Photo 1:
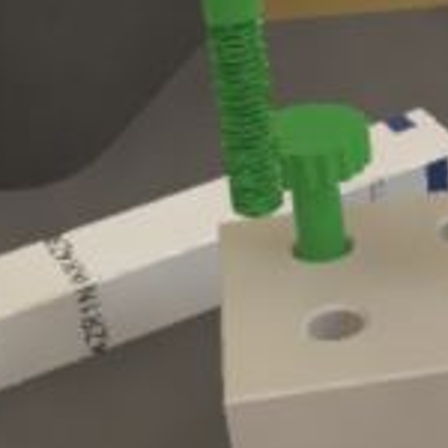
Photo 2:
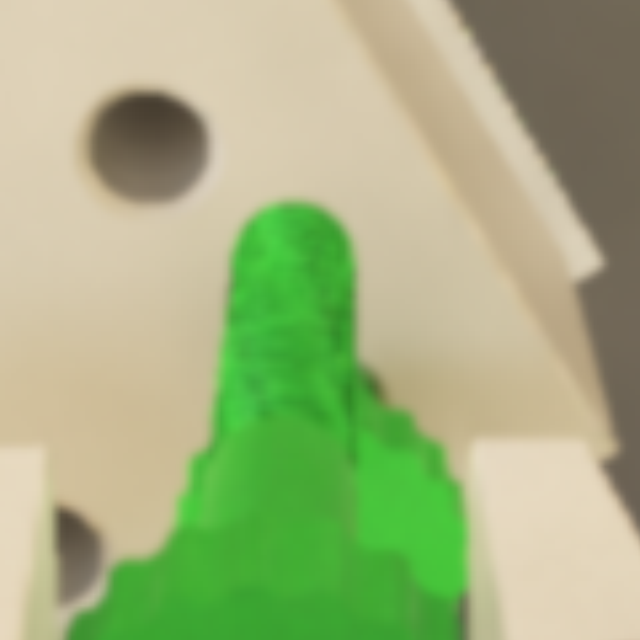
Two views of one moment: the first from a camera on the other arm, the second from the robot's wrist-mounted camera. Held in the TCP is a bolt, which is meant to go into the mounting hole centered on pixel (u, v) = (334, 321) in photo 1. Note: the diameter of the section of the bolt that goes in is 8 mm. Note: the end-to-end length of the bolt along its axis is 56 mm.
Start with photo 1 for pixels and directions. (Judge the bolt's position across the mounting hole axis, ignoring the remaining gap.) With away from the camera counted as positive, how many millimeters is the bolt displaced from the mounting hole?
5.2 mm
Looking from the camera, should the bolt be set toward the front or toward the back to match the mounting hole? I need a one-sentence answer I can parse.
It should be set toward the front.
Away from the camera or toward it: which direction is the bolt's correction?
Toward the camera.
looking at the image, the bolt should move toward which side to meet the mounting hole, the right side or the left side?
the right side
